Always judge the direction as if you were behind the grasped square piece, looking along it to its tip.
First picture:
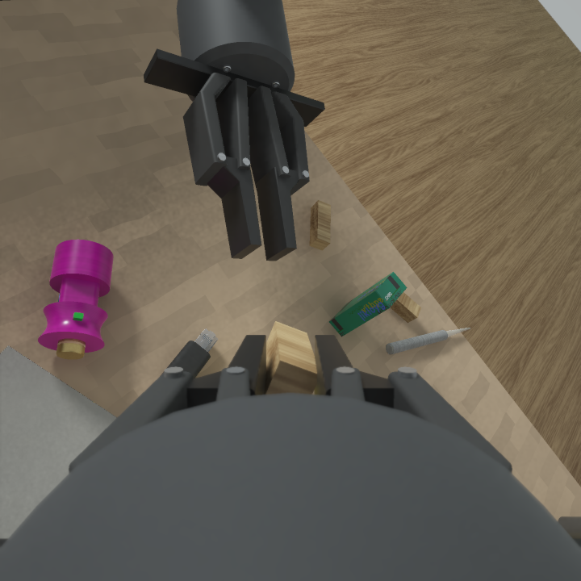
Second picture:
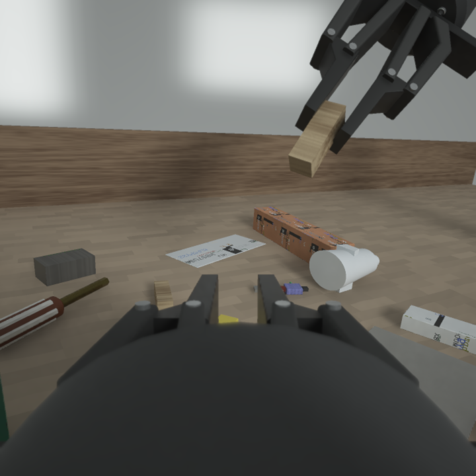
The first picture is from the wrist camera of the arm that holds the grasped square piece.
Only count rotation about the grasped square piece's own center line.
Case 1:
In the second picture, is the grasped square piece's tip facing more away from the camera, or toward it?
Toward
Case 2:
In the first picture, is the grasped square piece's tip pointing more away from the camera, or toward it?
Away
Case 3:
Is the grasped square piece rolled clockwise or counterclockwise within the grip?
Clockwise
